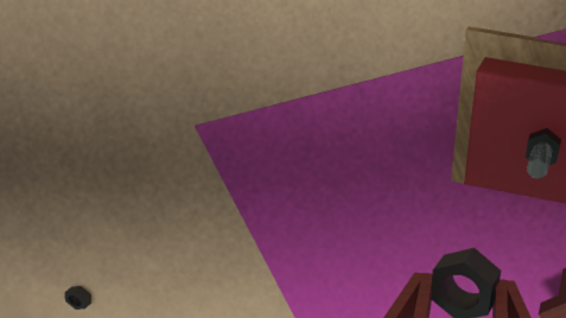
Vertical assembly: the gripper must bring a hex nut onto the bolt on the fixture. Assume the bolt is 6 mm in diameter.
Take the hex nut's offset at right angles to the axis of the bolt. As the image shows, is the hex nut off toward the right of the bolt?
No
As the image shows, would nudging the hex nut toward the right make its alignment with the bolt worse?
No
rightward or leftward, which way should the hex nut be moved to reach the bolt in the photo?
rightward
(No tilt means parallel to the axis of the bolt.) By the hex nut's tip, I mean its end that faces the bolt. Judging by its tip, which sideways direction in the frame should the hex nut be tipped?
Left
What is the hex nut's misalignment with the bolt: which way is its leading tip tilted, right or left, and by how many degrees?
Right, 8 degrees
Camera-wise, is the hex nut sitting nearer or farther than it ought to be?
nearer
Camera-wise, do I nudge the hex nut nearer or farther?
farther
